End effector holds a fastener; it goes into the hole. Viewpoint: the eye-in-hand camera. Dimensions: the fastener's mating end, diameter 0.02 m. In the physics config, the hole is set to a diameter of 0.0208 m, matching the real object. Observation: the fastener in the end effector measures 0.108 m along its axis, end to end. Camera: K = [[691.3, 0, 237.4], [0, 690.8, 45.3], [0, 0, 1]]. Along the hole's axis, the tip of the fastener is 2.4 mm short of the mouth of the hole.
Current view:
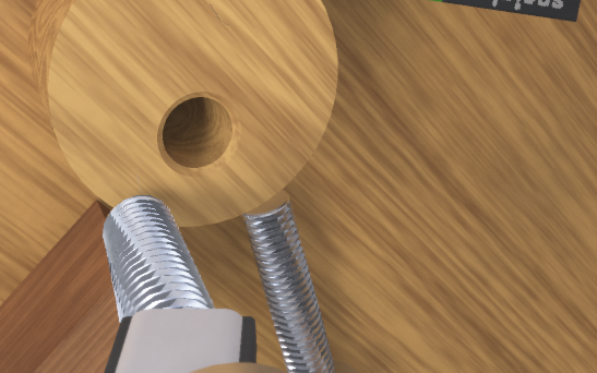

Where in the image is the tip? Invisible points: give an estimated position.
[138, 228]

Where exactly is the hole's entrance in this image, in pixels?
[200, 134]

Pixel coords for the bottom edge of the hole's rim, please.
[200, 169]

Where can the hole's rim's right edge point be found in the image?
[234, 131]

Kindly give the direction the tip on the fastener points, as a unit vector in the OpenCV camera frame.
[-0.27, -0.16, 0.95]

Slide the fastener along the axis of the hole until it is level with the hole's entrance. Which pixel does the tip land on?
[136, 224]

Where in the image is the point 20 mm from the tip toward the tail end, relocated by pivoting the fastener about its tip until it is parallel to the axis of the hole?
[156, 260]

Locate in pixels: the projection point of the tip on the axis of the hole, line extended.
[202, 137]

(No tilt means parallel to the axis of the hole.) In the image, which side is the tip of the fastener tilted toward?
Right

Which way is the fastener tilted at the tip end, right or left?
Right

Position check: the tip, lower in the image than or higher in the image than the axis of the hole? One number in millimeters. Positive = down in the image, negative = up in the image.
23.9

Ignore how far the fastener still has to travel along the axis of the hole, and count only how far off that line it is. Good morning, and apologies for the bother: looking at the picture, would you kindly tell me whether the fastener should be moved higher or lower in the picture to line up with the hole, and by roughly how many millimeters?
Higher, by 23.9 mm

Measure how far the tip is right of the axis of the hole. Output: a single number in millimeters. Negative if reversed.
-18.6

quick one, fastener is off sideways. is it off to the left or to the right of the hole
to the left

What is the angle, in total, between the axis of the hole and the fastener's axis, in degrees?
5.1
